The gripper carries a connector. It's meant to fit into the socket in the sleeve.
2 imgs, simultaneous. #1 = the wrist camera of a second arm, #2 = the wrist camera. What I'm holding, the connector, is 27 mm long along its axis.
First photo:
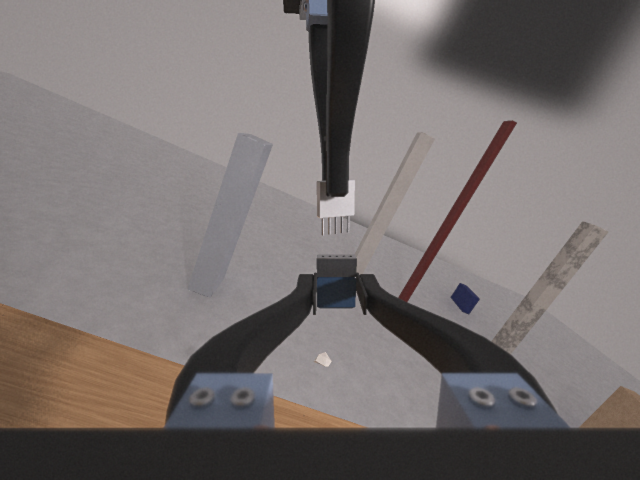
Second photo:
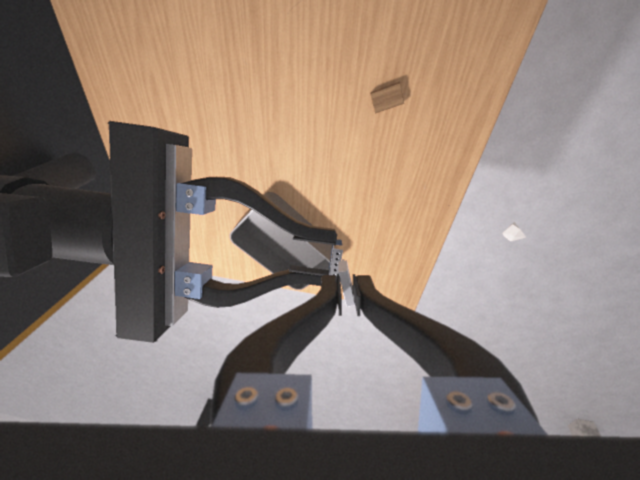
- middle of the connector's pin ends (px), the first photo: (335, 233)
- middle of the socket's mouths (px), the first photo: (336, 256)
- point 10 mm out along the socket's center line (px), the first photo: (336, 236)
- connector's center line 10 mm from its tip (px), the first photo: (335, 214)
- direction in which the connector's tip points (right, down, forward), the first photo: [0.01, 0.96, 0.28]
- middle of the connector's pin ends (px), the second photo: (345, 271)
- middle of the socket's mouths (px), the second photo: (336, 264)
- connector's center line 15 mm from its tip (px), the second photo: (346, 280)
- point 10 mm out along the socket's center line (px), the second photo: (336, 270)
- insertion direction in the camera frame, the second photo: [0.04, -0.23, 0.97]
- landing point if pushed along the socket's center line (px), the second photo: (345, 265)
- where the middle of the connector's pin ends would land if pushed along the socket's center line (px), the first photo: (335, 253)
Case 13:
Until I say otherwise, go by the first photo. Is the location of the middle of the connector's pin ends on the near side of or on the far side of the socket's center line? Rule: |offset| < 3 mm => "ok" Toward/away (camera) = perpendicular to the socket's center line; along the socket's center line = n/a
far side
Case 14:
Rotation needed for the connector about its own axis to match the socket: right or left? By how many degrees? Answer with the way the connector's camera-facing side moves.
21° left
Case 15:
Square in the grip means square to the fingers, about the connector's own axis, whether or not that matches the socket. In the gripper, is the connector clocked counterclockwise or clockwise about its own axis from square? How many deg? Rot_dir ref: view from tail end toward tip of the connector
13° counterclockwise
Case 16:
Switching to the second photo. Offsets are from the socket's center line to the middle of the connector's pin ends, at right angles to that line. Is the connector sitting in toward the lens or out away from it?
out
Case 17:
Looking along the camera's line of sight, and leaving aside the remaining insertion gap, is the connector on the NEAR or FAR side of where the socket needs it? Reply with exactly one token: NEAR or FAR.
FAR
